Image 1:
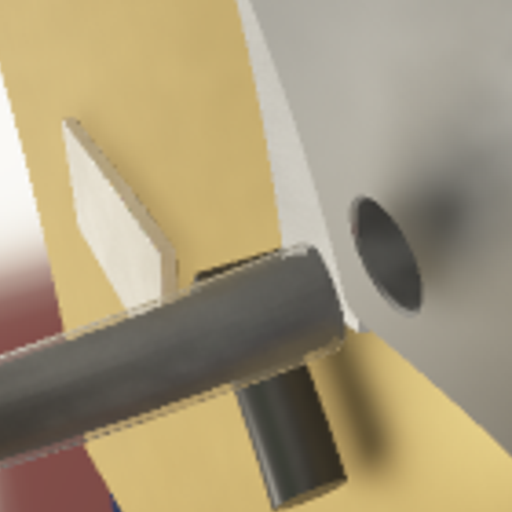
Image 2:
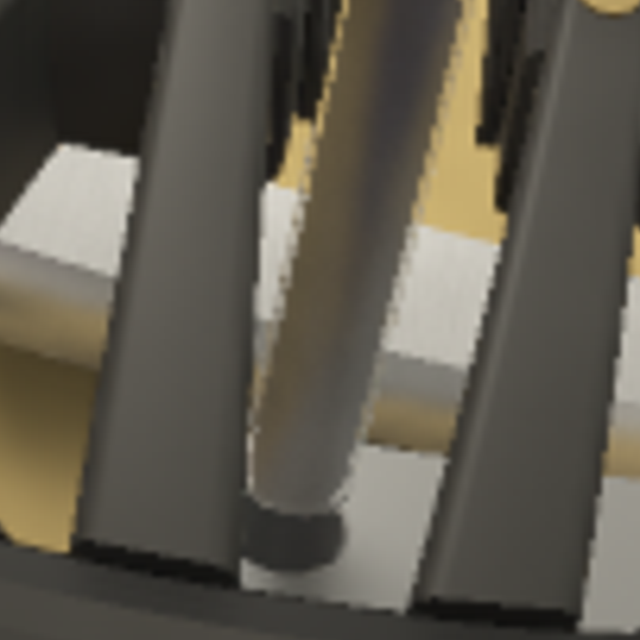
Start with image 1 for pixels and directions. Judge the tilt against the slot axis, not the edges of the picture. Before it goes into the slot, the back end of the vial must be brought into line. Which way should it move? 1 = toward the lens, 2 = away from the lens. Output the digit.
1

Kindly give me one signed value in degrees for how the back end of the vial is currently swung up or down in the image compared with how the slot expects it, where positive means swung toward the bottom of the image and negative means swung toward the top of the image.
-7°
